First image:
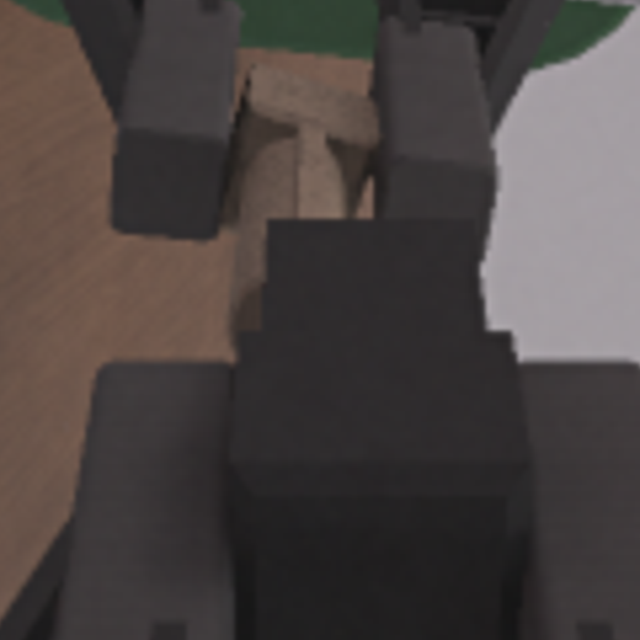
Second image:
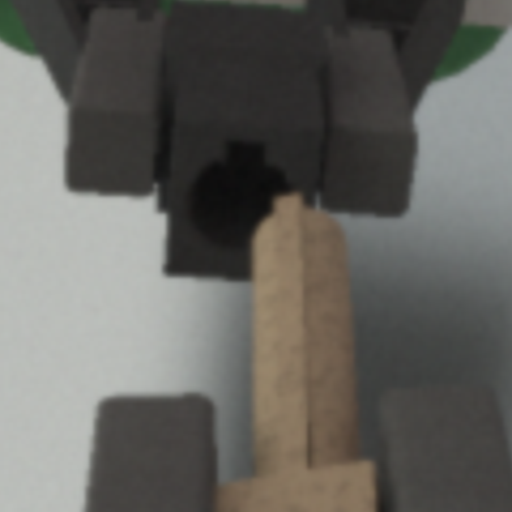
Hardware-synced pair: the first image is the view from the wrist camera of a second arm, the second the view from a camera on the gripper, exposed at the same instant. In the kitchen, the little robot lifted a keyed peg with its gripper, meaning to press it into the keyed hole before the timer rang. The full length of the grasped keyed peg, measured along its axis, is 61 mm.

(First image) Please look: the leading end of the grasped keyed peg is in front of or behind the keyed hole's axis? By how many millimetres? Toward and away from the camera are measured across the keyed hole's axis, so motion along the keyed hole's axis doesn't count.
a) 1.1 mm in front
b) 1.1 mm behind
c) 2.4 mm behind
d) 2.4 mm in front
c

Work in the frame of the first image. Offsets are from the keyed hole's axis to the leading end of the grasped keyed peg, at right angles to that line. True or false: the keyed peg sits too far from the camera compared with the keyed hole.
True

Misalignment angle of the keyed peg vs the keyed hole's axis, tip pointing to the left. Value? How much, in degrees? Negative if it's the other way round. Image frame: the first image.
-0.2

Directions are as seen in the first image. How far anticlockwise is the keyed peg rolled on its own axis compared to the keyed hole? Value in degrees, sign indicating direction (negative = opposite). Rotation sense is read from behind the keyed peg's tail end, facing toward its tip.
+18.2

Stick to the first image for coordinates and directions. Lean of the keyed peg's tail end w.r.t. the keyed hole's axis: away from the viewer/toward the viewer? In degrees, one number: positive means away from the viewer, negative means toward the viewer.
+10.6
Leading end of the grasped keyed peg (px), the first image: [287, 328]
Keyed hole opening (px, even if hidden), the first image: [368, 323]
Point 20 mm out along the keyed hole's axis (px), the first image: [364, 209]
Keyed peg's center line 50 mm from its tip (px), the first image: [294, 164]
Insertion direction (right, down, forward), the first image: [0.00, 0.56, -0.83]
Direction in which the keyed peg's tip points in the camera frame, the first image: [0.00, 0.40, -0.92]
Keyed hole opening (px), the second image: [241, 205]
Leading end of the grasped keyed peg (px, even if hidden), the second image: [300, 241]
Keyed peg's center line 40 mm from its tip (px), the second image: [308, 504]
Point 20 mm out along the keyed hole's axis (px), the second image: [242, 290]
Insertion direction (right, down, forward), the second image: [-0.02, -0.58, 0.82]
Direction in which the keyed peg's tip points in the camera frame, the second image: [0.00, -0.72, 0.70]
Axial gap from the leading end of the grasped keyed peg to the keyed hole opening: 3.1 mm
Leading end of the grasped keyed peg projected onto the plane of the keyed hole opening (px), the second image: [299, 229]
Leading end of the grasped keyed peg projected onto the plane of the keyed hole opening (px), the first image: [286, 348]
